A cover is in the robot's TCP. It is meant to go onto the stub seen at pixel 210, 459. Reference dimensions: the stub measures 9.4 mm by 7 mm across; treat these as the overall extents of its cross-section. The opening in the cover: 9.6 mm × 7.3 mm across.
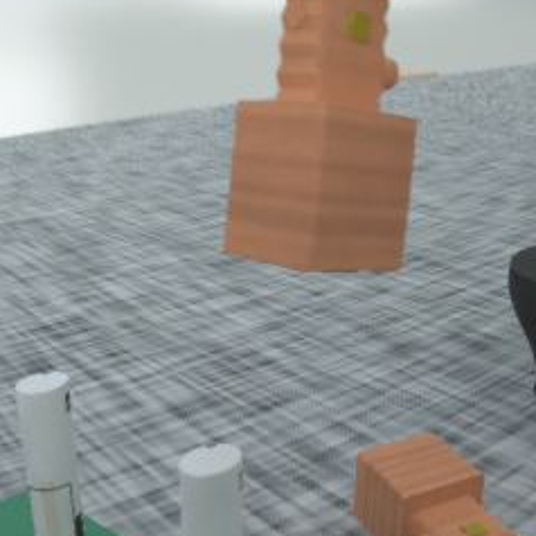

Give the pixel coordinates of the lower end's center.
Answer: [312, 261]
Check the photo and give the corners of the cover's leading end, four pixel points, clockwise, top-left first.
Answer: [218, 251], [317, 252], [404, 271], [306, 273]
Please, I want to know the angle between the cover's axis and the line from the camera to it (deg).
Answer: 83
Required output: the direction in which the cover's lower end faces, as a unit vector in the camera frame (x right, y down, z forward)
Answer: [-0.10, 0.99, 0.04]
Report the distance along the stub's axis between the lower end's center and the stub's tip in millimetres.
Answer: 22.3 mm
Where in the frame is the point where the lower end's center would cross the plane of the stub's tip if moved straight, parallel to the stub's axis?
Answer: [312, 408]
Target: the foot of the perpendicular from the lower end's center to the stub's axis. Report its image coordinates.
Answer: [204, 300]
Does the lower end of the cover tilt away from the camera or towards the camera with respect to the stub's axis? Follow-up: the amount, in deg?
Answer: 10 degrees towards
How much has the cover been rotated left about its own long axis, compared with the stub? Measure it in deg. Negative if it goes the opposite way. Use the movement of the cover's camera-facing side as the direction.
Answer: 9
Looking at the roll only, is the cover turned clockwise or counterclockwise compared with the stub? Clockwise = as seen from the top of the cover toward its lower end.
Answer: clockwise
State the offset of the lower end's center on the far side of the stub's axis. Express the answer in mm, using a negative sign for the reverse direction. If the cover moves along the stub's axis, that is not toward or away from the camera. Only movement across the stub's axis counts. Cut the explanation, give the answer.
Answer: 14.1
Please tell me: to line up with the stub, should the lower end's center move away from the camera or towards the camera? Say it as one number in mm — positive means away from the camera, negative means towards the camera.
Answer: -14.1
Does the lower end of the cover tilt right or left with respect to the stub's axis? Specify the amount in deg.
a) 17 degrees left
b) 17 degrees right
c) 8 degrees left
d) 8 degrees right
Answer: c
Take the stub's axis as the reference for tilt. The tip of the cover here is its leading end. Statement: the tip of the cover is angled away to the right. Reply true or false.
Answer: false
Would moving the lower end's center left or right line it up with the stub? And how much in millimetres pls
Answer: 14.0 mm left
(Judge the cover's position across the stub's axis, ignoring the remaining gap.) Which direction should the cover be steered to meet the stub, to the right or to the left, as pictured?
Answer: It should be steered to the left.
